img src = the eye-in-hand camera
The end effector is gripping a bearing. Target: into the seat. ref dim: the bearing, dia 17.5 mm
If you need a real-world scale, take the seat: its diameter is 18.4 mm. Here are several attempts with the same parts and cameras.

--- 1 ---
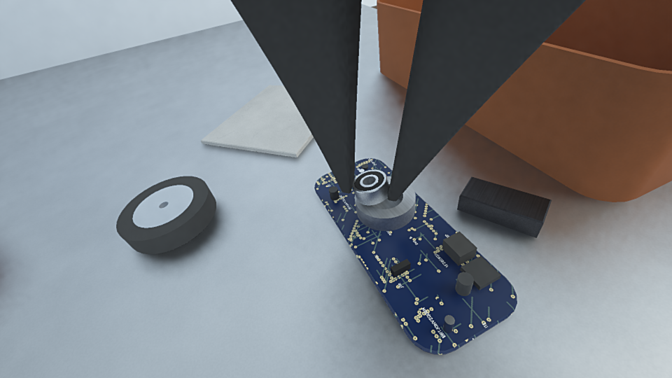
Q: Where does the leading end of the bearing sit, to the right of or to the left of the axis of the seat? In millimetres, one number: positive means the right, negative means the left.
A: -6
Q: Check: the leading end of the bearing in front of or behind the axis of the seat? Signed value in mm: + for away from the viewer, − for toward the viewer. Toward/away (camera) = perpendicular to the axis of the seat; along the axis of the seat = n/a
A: 1
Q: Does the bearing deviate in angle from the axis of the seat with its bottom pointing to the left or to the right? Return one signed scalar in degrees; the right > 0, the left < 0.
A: 9
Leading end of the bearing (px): (372, 193)
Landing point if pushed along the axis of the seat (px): (373, 195)
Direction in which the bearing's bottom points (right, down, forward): [0.31, 0.74, 0.60]

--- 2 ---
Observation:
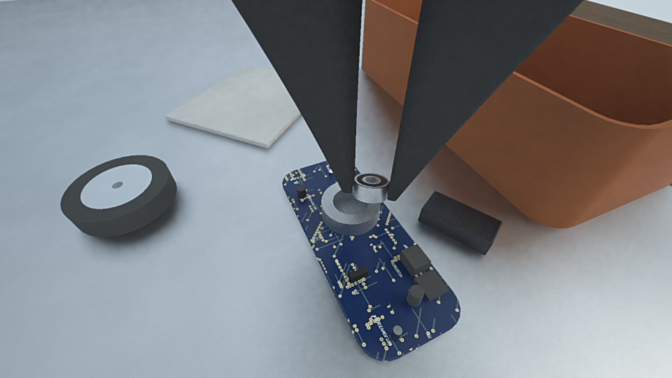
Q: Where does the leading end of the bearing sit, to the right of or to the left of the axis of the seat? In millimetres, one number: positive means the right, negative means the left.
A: 9
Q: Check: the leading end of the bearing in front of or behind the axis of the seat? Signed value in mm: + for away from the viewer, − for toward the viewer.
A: 2
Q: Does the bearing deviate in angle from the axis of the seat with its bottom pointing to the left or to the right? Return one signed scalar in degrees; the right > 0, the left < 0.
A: 0
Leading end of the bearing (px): (370, 194)
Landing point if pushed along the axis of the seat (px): (369, 199)
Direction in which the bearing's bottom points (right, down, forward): [-0.04, 0.89, 0.46]
